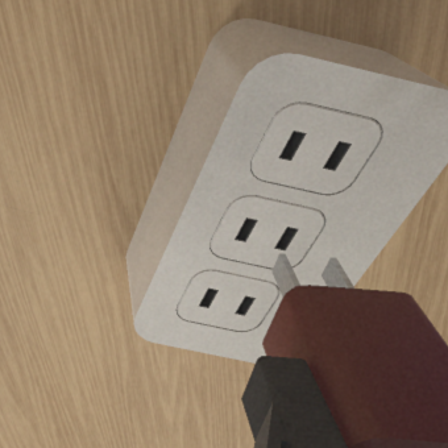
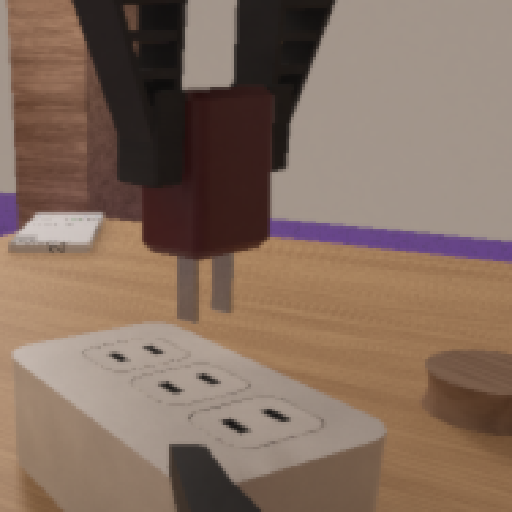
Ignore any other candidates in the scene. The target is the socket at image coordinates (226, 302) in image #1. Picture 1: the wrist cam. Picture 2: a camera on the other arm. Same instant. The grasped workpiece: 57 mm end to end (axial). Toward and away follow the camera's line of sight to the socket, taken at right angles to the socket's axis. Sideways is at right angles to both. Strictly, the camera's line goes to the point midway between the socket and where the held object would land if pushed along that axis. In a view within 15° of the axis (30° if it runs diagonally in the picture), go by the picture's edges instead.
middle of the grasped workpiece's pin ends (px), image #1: (303, 263)
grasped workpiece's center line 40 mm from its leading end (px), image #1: (375, 403)
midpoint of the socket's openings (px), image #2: (135, 353)
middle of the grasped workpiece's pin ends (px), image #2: (205, 316)
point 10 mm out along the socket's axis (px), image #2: (136, 322)
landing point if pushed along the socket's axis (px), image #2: (202, 390)
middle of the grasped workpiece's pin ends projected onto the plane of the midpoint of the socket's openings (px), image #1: (276, 217)
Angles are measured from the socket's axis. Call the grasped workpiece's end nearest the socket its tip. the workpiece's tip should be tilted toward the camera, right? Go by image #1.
no
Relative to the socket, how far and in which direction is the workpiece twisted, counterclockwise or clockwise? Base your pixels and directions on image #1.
It's twisted 9.6° counterclockwise.
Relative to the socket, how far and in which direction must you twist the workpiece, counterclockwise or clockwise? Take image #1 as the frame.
Twist it 9.6° clockwise.
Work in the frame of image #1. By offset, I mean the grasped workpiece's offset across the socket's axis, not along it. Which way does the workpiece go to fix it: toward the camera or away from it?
Away from the camera, 26.0 mm.
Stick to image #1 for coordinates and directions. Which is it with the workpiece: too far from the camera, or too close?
Too close to the camera, 26.0 mm.
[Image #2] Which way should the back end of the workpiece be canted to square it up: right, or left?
It should be canted right.
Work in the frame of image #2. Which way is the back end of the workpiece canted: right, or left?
It's canted left.
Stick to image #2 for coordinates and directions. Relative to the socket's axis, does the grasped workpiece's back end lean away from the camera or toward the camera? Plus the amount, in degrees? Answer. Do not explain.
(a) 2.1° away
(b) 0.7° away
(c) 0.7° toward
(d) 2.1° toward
a
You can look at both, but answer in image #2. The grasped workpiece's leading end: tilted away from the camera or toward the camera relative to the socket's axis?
toward
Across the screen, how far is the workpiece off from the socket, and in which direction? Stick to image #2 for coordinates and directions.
19.5 mm to the right
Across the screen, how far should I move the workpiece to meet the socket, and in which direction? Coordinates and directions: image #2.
19.5 mm to the left
